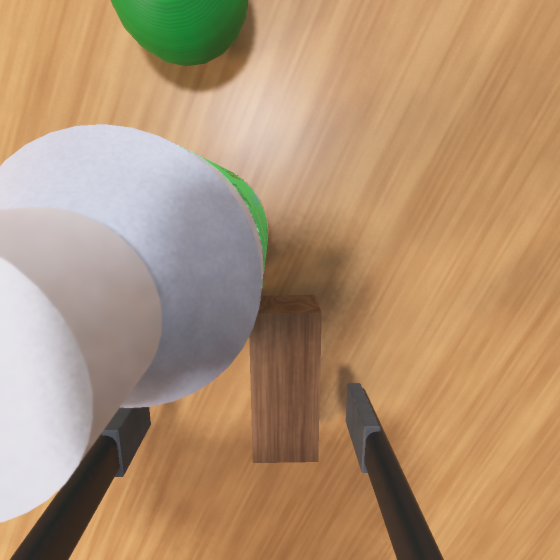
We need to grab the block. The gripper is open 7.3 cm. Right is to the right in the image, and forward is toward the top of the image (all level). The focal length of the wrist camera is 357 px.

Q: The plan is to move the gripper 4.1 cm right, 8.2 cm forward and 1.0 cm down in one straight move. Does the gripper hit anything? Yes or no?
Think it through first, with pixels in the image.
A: Path of the gripper's tip: [248, 404] to [362, 175]
Height above the table: 3.5 cm to 2.5 cm
After 3.0 cm, a finger hits the bottle at [178, 313].
Answer: Yes

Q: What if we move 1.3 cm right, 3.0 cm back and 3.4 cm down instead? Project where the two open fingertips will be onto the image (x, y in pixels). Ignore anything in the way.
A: [206, 419] and [357, 417]
